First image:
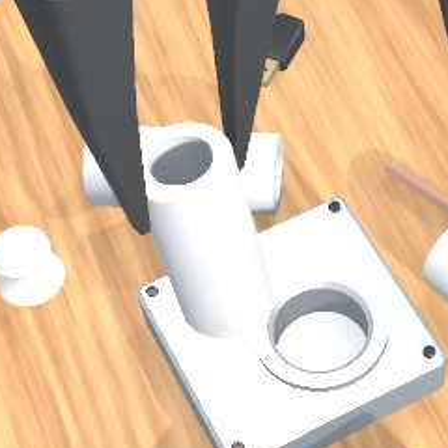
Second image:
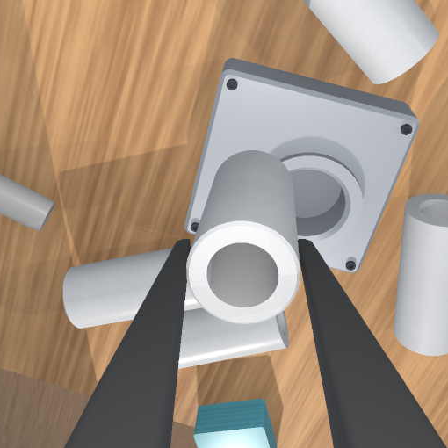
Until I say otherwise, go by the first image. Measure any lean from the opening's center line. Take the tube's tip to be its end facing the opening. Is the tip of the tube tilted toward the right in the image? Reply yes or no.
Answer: yes
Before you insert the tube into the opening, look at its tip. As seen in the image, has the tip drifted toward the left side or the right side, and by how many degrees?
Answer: The right side, 4 degrees
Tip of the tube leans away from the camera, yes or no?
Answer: No
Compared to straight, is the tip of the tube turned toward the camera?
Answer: Yes
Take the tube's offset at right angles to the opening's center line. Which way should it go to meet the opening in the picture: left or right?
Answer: Right
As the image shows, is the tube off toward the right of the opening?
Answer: No
